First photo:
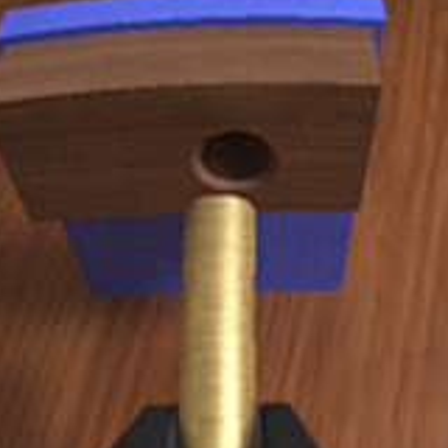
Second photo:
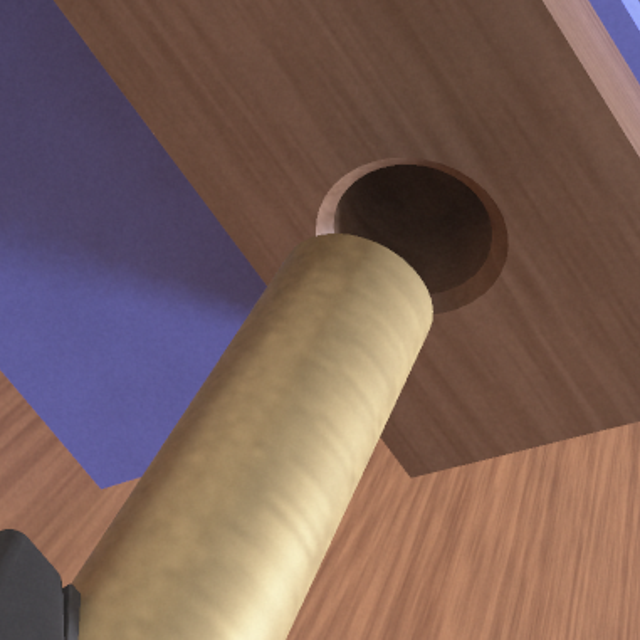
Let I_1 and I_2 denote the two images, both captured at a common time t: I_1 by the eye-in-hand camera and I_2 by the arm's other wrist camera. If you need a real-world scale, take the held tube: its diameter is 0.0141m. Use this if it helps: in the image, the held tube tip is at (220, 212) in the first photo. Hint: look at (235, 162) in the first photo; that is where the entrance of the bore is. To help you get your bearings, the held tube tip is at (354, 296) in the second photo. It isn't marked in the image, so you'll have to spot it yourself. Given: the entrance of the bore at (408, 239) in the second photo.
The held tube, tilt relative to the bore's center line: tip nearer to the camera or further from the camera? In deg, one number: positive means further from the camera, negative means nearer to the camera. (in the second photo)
-8.0
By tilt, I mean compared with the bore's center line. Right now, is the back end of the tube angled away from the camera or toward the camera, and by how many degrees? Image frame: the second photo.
Away from the camera, 8.0 degrees
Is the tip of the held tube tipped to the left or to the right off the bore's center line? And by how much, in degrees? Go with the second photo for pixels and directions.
8.2° right
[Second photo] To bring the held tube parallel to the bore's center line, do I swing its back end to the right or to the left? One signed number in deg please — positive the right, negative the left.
8.2
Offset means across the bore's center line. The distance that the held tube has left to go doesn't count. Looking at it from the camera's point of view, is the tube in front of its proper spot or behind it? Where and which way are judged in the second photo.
front
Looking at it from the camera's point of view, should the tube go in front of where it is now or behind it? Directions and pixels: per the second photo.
behind
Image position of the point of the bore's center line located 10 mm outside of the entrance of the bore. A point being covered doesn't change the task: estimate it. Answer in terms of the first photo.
(233, 196)
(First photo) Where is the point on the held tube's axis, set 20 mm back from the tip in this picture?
(217, 304)
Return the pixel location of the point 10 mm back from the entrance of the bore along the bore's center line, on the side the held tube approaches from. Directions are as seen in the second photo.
(393, 296)
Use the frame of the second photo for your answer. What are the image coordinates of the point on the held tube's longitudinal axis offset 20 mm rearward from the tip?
(265, 455)
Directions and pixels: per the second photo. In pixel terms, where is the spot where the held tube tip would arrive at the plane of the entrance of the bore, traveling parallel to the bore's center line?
(377, 225)
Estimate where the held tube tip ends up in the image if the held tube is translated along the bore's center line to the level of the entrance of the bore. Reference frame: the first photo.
(222, 168)
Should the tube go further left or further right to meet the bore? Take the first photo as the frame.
right
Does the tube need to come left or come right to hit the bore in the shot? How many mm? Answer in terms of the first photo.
Right, 2.6 mm
